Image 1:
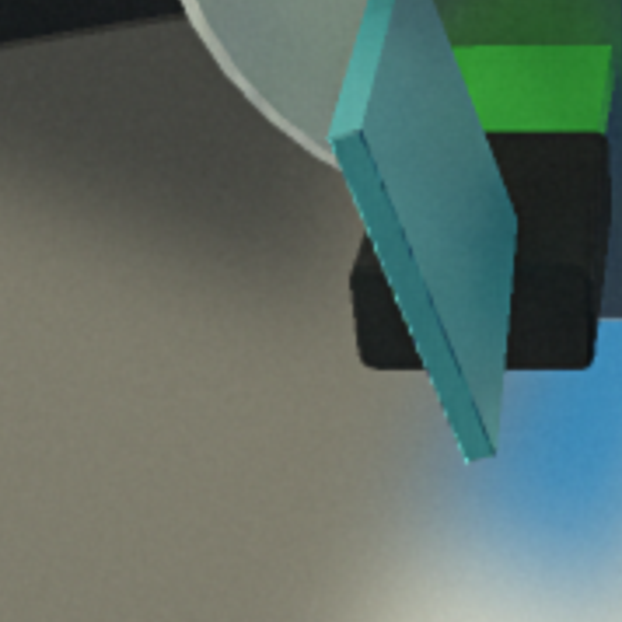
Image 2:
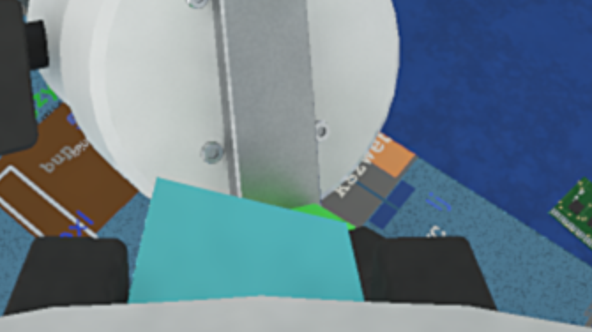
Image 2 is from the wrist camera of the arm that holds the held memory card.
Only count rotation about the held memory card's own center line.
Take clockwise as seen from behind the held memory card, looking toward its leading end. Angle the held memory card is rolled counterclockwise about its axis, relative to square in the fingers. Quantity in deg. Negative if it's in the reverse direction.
-15

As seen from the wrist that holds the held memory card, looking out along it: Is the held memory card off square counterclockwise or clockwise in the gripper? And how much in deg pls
clockwise, 15 deg

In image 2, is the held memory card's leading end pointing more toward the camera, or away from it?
away

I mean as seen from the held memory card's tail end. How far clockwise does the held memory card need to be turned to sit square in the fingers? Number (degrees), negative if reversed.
-15
